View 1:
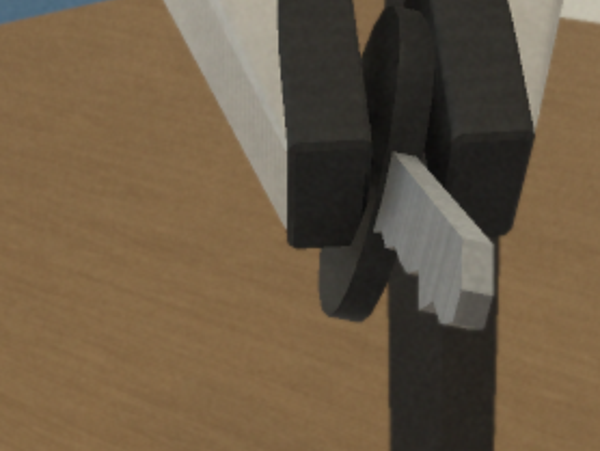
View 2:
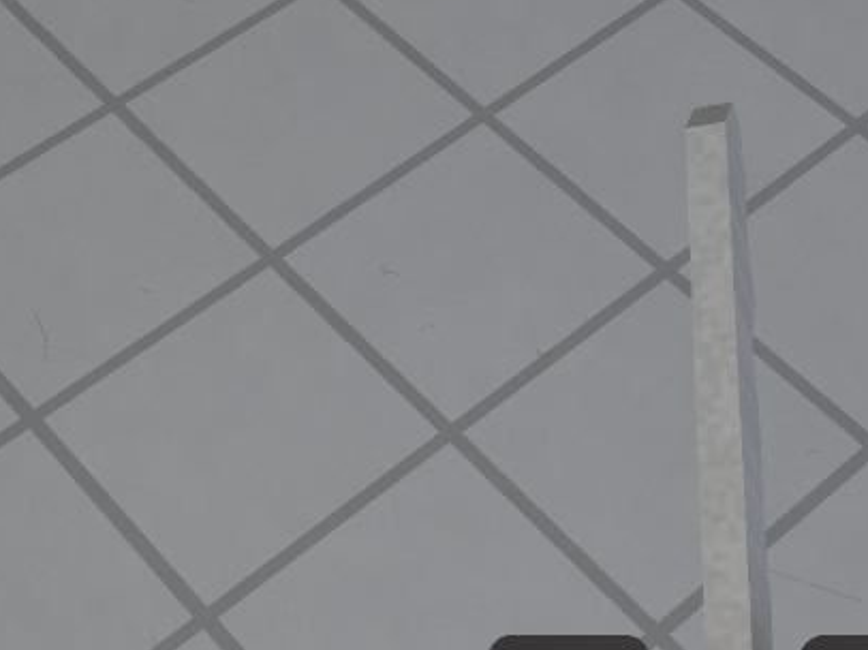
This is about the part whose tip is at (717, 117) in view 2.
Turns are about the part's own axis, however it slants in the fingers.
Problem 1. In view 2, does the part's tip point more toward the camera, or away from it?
Away
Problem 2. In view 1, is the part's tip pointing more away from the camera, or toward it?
Toward
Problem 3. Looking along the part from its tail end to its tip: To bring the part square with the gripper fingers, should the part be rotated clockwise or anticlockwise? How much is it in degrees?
Clockwise, 15.5 degrees
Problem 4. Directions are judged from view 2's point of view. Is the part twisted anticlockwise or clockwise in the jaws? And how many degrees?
Anticlockwise, 15.5 degrees
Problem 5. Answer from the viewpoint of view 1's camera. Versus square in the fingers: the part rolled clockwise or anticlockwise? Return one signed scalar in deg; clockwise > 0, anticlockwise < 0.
15.5
